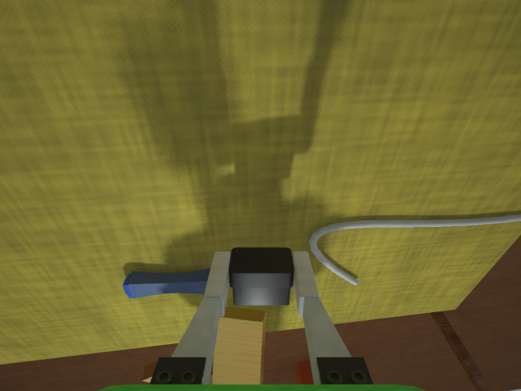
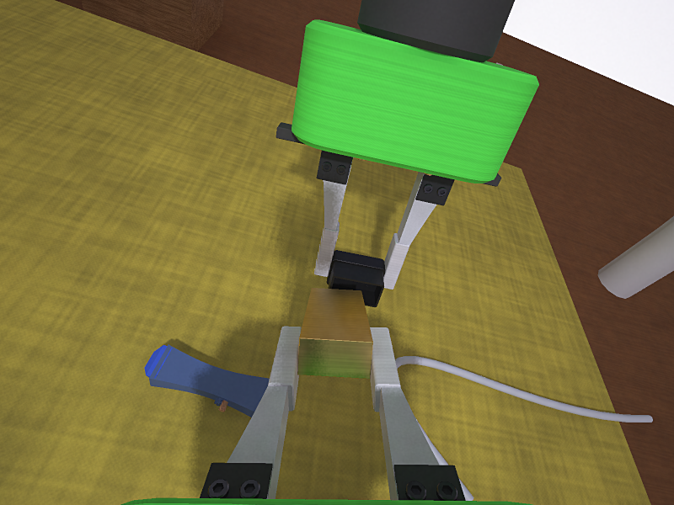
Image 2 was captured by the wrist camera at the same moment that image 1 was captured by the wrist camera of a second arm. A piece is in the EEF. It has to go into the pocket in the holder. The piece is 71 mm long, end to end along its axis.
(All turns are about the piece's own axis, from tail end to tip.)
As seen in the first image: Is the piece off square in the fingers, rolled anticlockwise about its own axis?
yes

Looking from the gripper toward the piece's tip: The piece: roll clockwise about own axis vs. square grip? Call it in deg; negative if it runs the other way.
3

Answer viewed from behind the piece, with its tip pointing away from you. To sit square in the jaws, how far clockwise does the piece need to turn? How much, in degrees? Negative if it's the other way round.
-3
